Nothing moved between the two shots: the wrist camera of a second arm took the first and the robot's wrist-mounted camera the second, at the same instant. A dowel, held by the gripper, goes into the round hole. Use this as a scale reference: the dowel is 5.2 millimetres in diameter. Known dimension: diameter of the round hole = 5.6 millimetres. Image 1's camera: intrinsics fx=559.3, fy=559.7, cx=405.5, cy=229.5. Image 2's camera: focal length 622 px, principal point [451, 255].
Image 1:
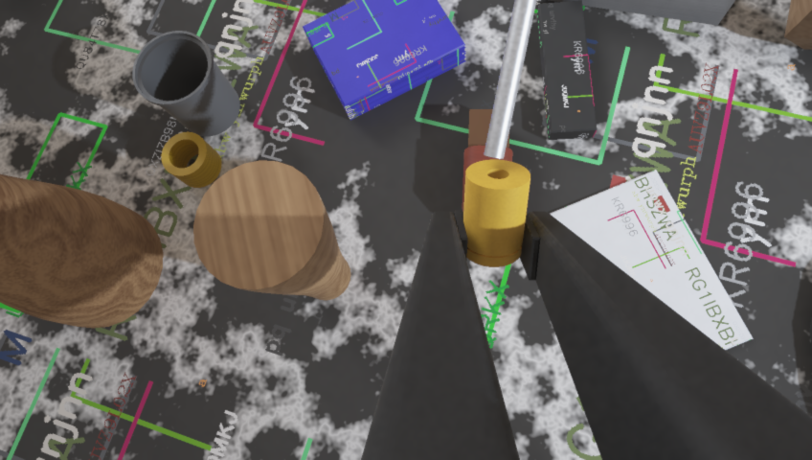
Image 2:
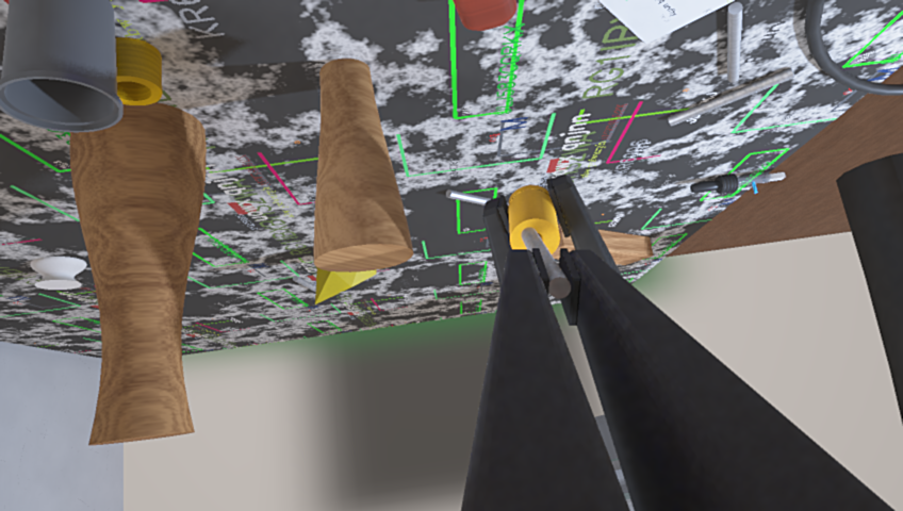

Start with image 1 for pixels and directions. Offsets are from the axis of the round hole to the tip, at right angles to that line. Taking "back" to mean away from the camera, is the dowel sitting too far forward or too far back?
too far back
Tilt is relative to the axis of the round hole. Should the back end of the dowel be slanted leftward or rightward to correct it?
It should be slanted leftward.
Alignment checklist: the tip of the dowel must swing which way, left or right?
right
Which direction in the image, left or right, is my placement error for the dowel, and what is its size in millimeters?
Left, 1.5 mm
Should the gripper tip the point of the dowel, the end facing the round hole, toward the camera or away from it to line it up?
Away from it
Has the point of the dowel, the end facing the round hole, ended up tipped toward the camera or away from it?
Toward the camera
